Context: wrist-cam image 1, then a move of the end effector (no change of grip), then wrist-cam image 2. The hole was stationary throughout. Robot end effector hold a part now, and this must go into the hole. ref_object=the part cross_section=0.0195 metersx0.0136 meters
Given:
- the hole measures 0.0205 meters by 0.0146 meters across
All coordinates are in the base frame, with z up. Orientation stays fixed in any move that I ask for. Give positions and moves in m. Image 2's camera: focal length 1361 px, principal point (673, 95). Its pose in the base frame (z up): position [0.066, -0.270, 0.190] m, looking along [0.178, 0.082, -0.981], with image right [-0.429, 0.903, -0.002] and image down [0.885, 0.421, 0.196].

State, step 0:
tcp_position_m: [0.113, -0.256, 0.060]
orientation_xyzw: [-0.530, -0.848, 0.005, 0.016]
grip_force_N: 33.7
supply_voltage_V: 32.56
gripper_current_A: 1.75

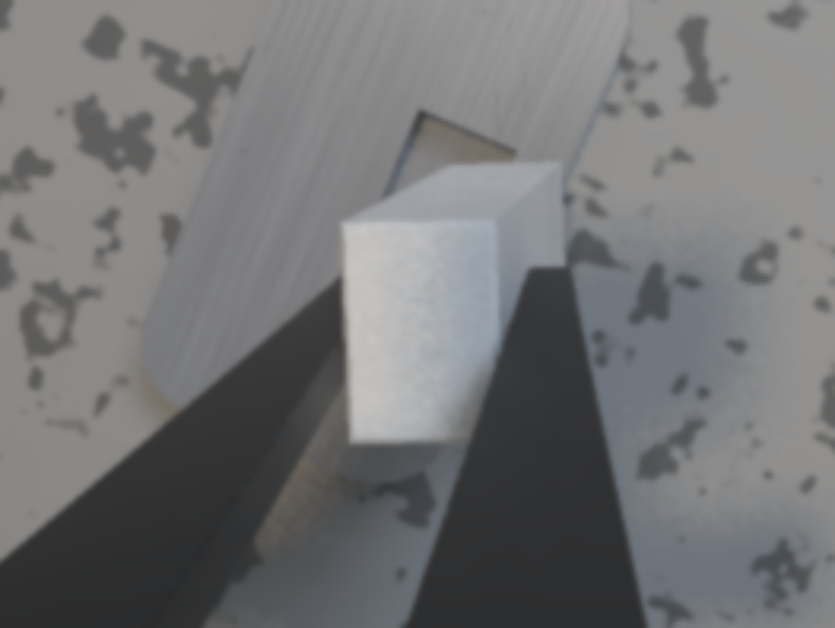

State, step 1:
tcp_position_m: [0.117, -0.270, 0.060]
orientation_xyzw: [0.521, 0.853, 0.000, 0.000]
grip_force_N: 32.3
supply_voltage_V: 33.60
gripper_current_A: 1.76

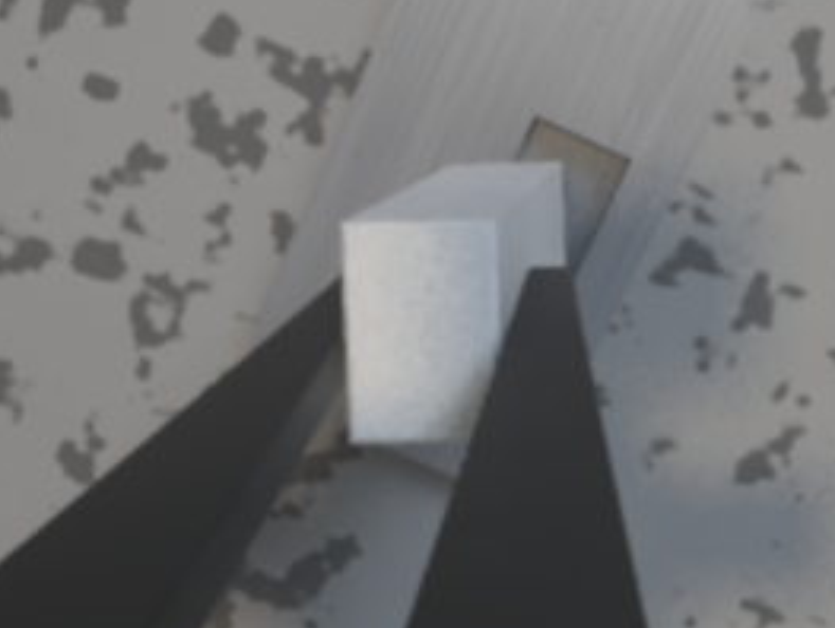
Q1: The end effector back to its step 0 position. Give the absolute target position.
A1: [0.113, -0.256, 0.060]
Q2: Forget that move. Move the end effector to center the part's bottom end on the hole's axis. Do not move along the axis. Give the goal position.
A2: [0.116, -0.267, 0.060]
